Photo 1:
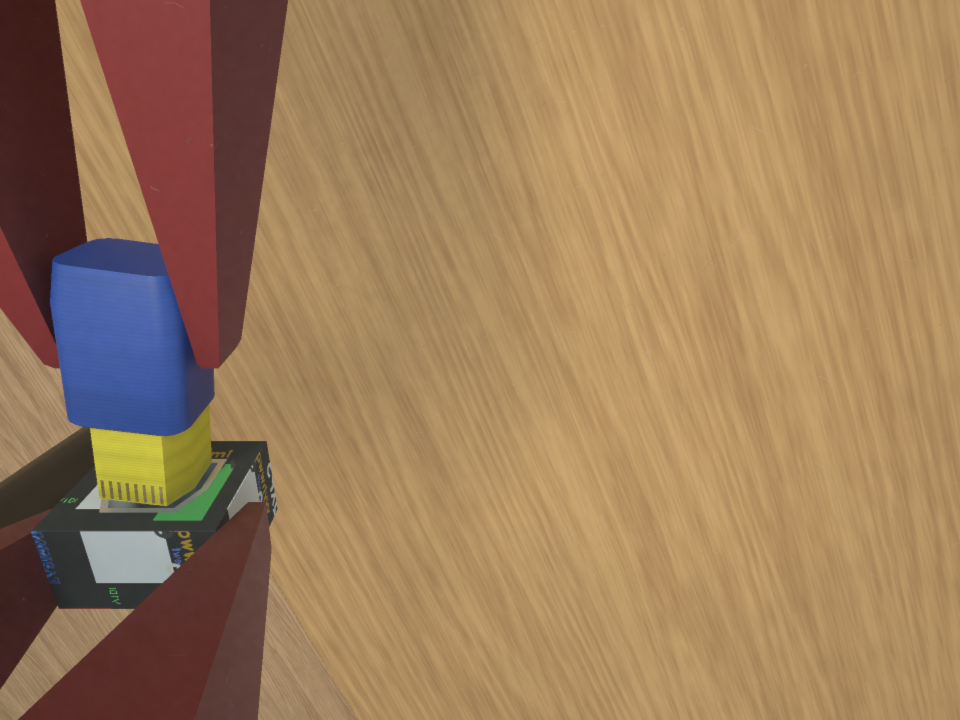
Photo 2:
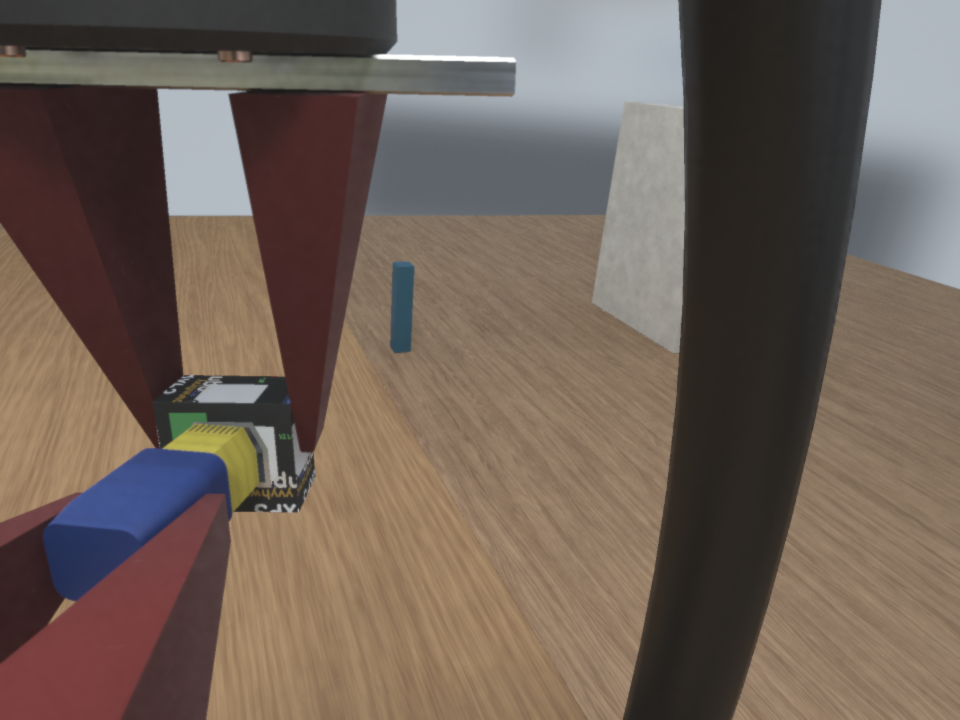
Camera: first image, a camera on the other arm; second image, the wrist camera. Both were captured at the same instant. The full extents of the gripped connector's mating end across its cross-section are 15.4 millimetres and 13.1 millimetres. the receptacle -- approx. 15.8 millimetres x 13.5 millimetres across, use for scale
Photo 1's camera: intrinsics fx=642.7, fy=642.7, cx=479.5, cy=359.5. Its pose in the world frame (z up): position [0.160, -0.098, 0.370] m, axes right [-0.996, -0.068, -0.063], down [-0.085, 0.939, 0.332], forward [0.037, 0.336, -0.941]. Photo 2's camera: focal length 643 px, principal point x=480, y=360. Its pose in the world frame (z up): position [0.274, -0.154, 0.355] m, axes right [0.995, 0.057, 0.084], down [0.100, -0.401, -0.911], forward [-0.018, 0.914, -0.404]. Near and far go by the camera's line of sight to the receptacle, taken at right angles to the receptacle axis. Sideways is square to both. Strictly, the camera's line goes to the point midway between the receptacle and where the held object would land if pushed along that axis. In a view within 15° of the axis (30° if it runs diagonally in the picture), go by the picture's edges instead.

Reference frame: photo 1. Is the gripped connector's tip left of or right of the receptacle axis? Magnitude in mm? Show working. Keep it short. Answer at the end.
Tip at x=152, y=479, receptacle at x=159, y=484
Gap along the axis ≈ 2.1 mm
Pushed straight in, it lands at x=154, y=489
Its miss has a component of 5.9 px left
Scale that way ≈ 6.5 px/mm
Offset = 5.9 / 6.5 = 0.9 mm
So: 0.9 mm left

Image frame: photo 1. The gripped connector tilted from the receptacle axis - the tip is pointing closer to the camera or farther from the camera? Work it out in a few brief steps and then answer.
If it were straight, the gripped connector would be seen about 59° from end-on
It's seen about 55° from end-on
Its back end leans 59 - 55 = 4° closer to the camera, so its tip points farther from the camera
So: Farther

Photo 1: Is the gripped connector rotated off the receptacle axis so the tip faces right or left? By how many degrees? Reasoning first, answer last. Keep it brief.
Tip at x=152, y=479
30 mm back along its center line: x=137, y=318
If it were straight, that would be at x=110, y=316
The difference has a component of 25.4 px right
At about 7.4 px/mm, that's 25.4 / 7.4 = 3.4 mm
Its back end leans asin(3.4 / 30) = 7° that way, so its tip points left
So: 7° left

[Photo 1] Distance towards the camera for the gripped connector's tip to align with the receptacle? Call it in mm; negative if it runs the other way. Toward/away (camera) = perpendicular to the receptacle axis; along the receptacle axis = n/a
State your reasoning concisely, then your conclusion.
Photo 1: tip at x=152, y=479, receptacle at x=159, y=484
Photo 2: tip at x=223, y=452, receptacle at x=226, y=455
Let g be the gap along the axis, d the offset away from photo 1's camera, and s the offset to the right in photo 1
s ≈ -0.9 mm
In photo 1 it looks 1.1 mm out along the axis: 0.85 g + 0.52 d = 1.1
In photo 2 it looks -0.9 mm across the axis (right is positive): 0.94 d - 0.35 s = -0.9
Solving: g = 2.1 mm, d = -1.3 mm
So: -1.3
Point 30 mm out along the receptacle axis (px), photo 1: x=119, y=325
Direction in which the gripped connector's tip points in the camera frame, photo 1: [-0.14, 0.90, 0.42]
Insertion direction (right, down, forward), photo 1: [0.00, 0.91, 0.41]
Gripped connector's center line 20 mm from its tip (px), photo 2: x=169, y=501
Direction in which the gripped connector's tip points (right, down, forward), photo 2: [0.12, -0.31, 0.94]
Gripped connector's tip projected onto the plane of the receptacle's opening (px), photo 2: x=226, y=448
